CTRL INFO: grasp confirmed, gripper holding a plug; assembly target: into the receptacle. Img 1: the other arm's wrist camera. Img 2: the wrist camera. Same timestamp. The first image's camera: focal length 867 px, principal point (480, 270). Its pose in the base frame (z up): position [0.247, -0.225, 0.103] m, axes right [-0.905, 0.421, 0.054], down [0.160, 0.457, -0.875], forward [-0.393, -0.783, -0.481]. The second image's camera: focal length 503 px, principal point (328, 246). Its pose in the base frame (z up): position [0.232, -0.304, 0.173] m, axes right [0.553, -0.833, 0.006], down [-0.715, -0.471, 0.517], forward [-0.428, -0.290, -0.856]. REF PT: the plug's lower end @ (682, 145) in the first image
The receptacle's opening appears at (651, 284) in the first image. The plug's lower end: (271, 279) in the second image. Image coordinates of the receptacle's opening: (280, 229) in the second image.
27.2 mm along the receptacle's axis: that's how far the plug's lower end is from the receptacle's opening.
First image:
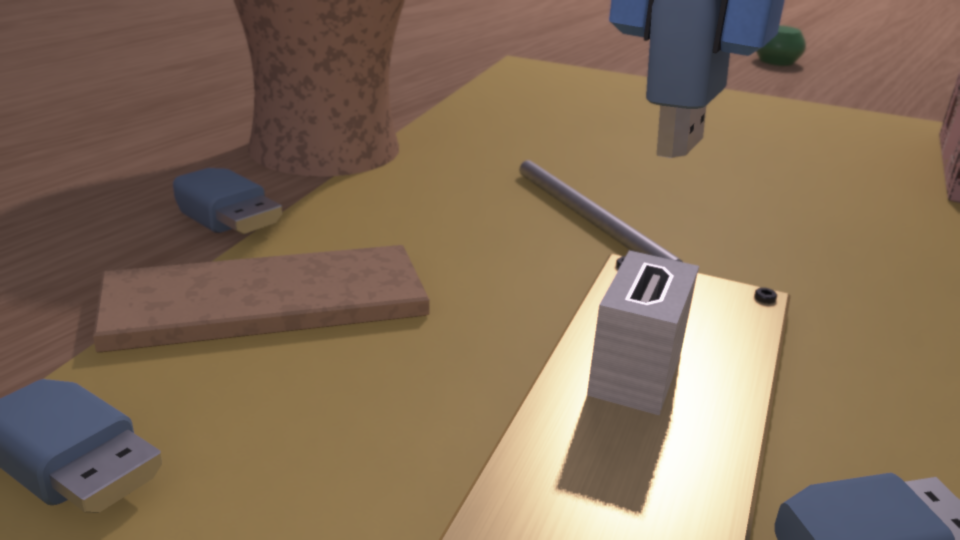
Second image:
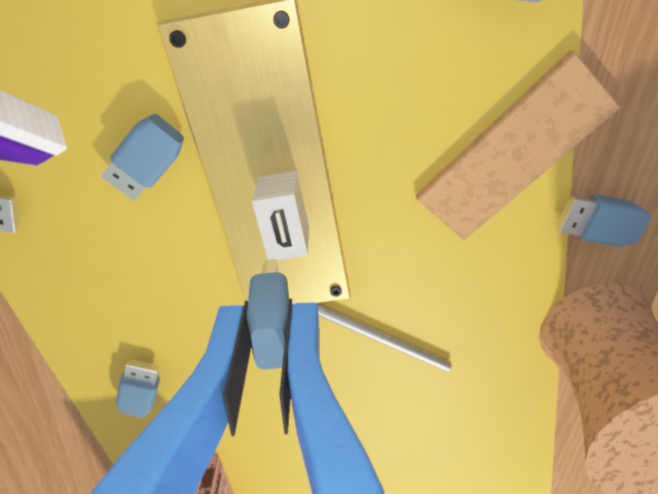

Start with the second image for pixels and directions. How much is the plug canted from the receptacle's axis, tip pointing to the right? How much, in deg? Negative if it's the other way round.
-4
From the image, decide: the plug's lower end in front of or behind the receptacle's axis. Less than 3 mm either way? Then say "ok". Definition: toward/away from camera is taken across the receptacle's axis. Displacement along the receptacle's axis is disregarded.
ok
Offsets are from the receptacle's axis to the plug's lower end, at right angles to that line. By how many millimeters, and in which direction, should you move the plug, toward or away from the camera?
1.6 mm toward the camera
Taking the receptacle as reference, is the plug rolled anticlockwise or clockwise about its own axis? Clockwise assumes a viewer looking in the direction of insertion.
clockwise
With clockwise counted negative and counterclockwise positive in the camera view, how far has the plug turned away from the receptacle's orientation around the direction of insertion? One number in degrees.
-7°
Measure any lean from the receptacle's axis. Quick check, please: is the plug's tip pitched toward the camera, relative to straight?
No
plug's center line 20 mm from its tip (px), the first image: (692, 28)
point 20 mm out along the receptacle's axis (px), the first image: (668, 185)
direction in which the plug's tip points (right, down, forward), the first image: [0.02, 0.89, 0.46]
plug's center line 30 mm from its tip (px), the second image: (269, 348)
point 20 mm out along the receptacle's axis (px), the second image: (275, 261)
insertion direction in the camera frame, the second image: [-0.01, -0.52, 0.86]
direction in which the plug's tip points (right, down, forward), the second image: [-0.08, -0.50, 0.86]
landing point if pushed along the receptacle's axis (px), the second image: (278, 233)
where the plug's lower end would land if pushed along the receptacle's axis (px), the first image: (657, 282)
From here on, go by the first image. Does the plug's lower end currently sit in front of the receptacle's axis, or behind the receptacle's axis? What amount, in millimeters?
behind, 1.2 mm
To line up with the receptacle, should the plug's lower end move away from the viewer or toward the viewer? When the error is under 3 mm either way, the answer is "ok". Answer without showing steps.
ok
